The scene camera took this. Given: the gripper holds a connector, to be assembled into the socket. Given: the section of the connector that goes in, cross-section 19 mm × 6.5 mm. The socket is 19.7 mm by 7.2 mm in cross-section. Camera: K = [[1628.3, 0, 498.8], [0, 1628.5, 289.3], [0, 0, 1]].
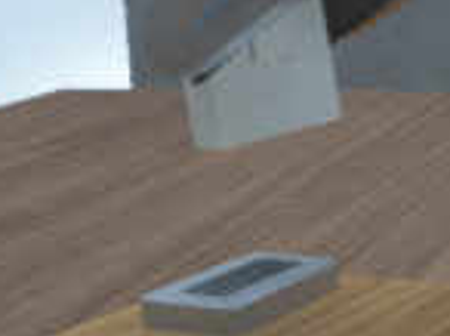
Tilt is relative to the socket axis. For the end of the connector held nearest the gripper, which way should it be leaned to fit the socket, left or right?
right
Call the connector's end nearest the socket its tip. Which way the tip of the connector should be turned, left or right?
It should be turned to the left.
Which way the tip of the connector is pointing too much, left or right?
It points too much to the right.
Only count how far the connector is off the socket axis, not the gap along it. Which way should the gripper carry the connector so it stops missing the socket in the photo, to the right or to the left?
It should carry it to the left.
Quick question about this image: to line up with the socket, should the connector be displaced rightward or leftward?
It should be displaced leftward.
